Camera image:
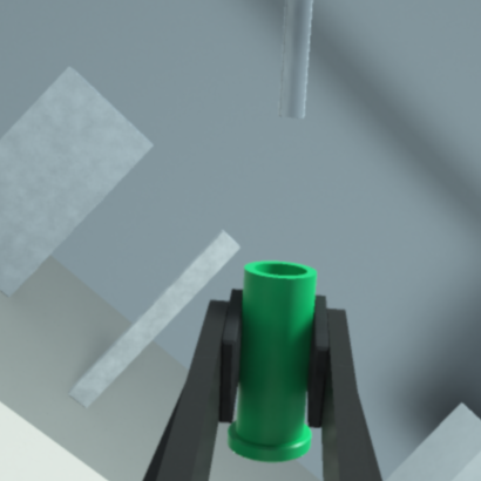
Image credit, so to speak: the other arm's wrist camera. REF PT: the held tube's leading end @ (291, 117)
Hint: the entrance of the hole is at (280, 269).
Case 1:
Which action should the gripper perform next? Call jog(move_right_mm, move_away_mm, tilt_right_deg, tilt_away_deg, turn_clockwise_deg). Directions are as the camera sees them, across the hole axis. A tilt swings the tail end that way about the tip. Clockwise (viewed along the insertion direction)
jog(0.0, 0.0, 0, 0, 0)
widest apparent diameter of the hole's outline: 53 px
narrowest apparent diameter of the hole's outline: 12 px
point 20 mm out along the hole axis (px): (288, 152)
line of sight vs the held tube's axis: 88°
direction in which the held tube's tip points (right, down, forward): [-0.10, 0.94, 0.32]
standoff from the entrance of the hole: 25.8 mm
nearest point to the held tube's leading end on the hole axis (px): (291, 117)
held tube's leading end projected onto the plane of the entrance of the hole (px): (280, 269)
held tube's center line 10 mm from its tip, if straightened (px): (295, 52)
